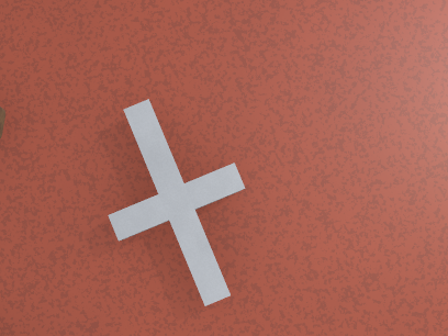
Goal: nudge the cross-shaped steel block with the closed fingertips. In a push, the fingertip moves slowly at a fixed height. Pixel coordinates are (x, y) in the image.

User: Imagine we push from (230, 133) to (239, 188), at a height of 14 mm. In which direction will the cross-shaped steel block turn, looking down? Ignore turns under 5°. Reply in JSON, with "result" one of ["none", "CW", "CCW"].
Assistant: {"result": "CW"}
